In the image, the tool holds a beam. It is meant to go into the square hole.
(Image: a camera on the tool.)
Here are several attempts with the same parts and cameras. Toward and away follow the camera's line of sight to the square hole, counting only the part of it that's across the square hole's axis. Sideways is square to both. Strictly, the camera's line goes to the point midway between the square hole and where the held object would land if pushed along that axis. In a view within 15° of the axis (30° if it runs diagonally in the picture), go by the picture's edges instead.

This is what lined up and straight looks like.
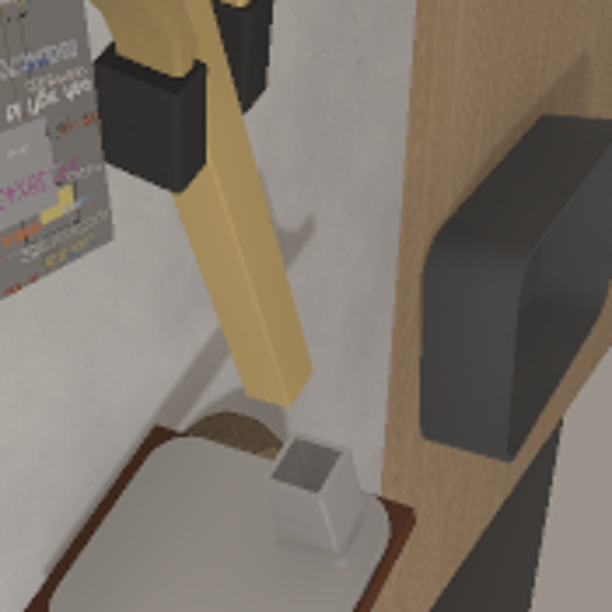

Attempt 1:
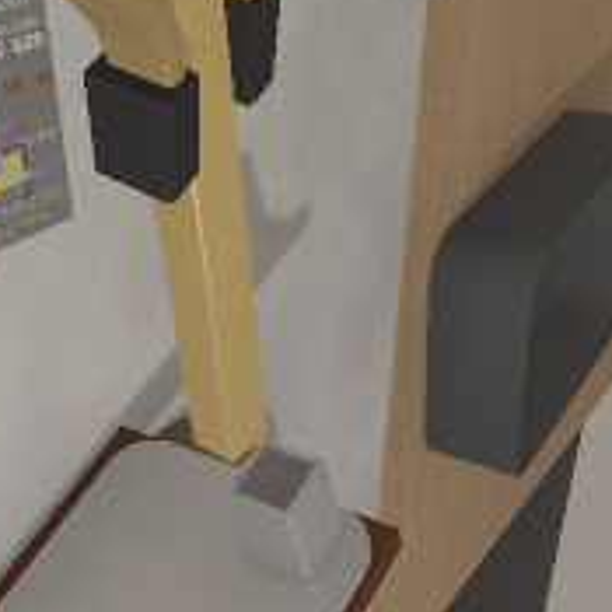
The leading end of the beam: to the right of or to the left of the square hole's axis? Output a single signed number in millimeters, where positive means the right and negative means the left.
-4.9

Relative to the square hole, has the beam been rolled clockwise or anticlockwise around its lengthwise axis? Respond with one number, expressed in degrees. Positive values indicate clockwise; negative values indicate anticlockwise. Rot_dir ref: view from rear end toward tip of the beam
+9

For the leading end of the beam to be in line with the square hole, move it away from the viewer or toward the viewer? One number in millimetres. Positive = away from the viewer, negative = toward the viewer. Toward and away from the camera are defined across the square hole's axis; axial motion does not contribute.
-5.0

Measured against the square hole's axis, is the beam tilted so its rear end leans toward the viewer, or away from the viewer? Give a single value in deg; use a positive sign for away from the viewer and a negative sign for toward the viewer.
+8

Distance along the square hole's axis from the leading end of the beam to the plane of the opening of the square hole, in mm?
9.3 mm

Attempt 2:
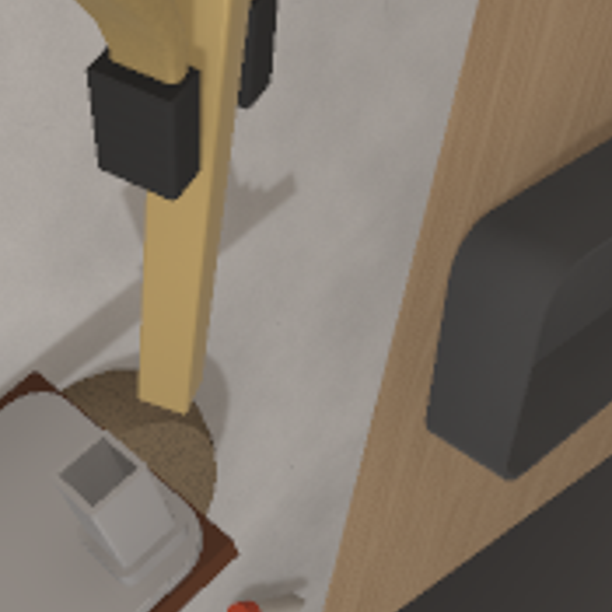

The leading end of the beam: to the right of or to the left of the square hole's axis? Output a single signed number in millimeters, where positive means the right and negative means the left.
+19.6

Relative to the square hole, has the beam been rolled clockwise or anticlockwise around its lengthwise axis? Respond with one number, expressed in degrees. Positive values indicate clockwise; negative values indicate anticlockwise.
-29

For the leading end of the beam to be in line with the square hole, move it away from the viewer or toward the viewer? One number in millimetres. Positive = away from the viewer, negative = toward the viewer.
-7.1

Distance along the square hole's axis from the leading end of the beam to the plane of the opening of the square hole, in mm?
4.1 mm

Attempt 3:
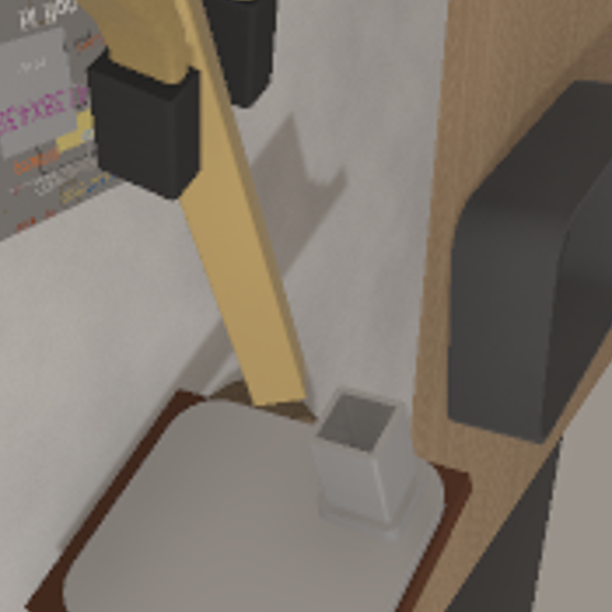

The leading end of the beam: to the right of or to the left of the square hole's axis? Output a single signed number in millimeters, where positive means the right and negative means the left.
-11.7

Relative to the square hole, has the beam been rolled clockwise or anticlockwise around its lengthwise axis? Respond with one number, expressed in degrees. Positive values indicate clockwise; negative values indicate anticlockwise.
-29

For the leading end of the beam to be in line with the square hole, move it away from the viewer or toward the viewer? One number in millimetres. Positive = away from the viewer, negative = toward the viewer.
-8.4

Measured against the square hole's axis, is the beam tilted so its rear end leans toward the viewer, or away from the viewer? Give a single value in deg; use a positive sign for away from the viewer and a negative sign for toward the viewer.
0

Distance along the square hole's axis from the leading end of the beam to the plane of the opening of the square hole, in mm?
7.3 mm

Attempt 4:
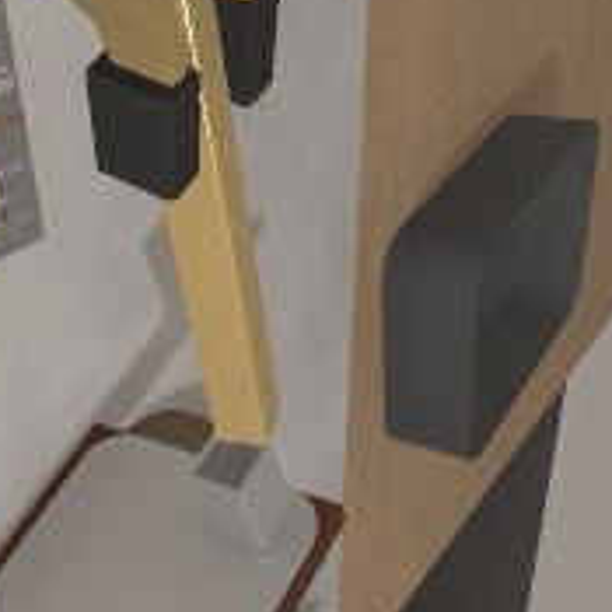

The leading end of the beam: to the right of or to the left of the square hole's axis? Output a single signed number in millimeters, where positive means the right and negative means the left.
+6.5

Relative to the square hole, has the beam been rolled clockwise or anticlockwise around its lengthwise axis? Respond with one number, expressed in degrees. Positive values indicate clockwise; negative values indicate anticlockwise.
-16

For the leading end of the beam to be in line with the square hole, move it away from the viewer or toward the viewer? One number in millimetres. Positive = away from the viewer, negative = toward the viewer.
+12.7

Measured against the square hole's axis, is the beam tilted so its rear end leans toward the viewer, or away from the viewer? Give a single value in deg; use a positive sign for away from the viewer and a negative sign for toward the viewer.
+7

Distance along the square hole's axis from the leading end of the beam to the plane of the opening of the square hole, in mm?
23.4 mm

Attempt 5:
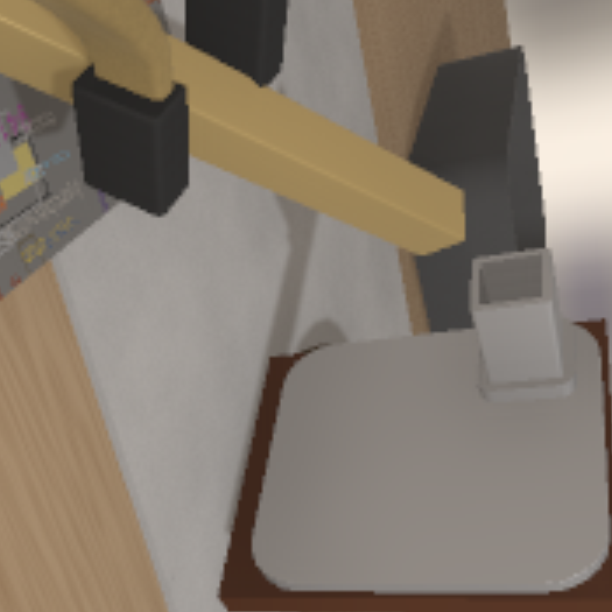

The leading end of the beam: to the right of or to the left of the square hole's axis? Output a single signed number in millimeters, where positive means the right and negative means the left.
-9.8

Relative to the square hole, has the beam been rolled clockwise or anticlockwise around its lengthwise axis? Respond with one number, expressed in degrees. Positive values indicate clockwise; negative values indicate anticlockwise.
+5

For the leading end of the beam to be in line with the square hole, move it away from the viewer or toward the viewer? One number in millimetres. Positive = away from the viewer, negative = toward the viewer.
-4.2

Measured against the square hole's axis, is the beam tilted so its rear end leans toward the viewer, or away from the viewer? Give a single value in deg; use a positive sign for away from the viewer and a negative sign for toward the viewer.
-21

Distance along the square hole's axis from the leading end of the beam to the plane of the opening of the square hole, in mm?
14.0 mm

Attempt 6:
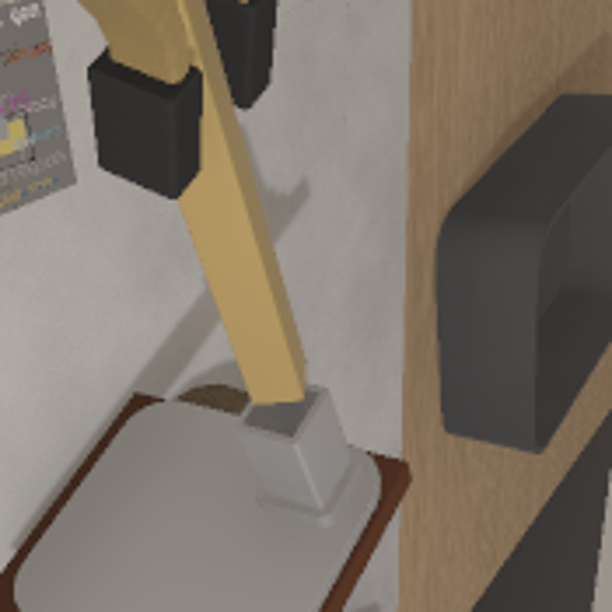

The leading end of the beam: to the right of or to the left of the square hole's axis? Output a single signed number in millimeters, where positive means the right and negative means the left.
+1.6

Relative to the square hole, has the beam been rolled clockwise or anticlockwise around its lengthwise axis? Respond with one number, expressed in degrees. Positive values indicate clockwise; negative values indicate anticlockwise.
-24

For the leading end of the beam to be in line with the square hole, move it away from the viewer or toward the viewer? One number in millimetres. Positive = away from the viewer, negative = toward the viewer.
-2.0

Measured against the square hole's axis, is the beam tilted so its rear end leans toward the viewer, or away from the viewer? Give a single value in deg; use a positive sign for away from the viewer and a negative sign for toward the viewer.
-3

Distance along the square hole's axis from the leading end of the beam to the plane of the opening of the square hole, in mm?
4.7 mm

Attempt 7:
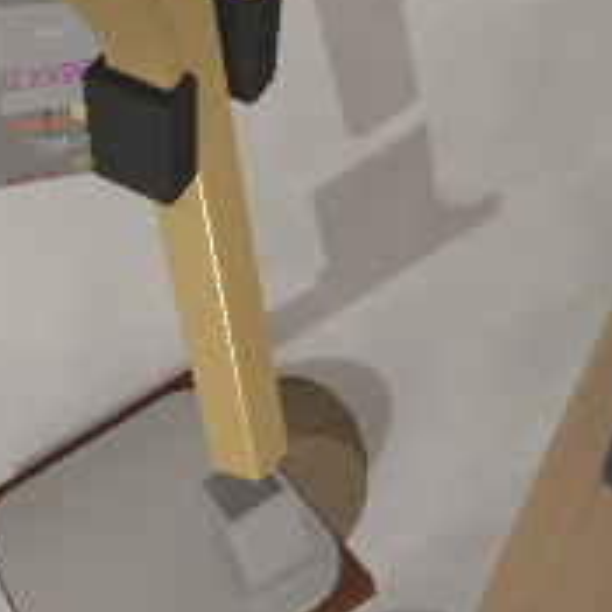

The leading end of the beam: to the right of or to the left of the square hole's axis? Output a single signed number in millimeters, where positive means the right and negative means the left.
+3.3

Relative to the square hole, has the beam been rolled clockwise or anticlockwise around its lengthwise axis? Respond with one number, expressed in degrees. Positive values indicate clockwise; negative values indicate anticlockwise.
-30

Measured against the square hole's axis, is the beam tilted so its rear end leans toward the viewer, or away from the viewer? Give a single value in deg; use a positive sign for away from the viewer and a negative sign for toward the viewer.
+16

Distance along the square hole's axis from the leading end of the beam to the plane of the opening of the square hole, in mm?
7.1 mm
